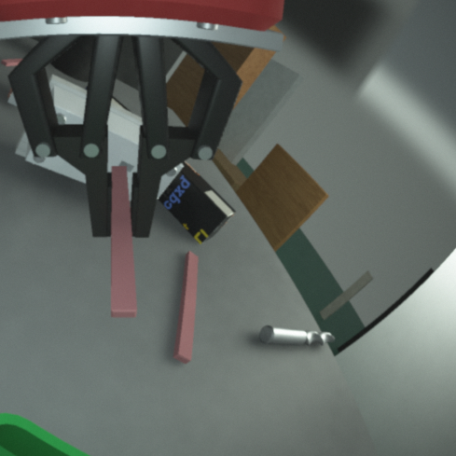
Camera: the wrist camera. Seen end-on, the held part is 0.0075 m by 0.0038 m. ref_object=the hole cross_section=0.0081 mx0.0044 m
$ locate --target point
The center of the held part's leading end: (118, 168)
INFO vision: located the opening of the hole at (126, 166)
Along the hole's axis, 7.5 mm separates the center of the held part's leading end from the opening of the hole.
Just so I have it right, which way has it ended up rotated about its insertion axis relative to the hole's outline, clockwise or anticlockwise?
Anticlockwise
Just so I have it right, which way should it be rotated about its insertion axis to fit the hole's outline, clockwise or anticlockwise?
Clockwise
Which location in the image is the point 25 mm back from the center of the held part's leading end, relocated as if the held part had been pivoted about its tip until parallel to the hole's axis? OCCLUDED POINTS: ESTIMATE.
(128, 200)
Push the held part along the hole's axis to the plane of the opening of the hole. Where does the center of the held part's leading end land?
(116, 160)
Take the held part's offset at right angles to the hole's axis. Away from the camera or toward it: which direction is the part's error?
Toward the camera.
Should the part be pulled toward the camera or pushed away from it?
pushed
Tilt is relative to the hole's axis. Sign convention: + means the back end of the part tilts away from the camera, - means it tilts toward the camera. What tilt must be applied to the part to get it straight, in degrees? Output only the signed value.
+6
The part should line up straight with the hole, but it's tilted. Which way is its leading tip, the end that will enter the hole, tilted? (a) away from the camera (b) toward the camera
a
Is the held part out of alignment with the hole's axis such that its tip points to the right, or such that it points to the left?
Right
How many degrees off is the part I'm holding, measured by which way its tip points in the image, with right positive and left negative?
7°
